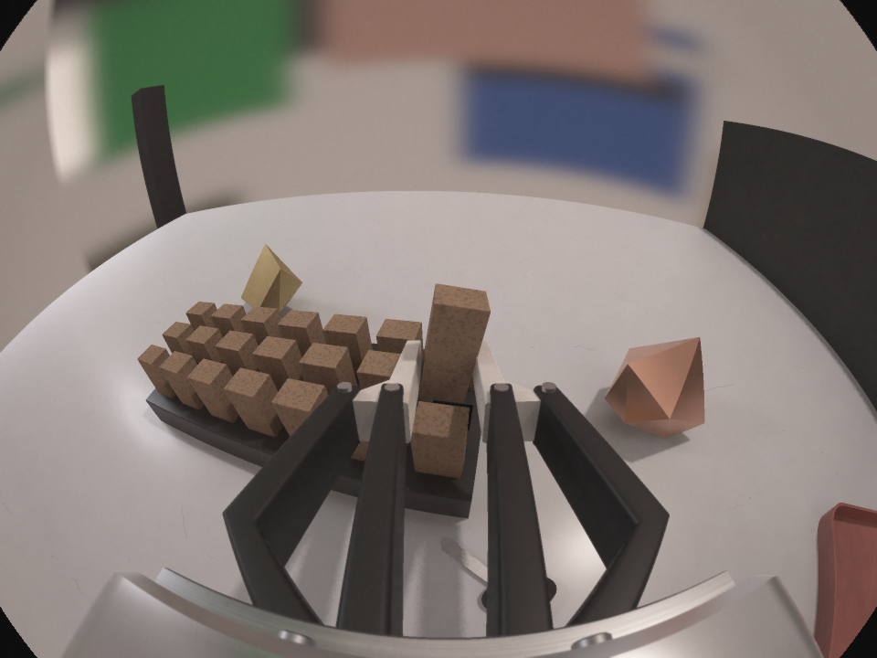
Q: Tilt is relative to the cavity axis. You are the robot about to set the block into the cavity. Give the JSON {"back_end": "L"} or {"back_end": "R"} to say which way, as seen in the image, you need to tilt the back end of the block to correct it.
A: {"back_end": "L"}
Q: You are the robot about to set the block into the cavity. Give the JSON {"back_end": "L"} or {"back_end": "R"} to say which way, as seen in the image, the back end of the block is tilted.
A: {"back_end": "R"}
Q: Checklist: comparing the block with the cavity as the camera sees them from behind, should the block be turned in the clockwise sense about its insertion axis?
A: Yes
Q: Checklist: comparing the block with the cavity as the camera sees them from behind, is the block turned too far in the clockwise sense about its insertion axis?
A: No
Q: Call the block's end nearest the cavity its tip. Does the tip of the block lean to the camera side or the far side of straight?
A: It leans to the camera side, by 2°.
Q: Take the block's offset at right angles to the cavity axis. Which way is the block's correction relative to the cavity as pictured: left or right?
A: Right
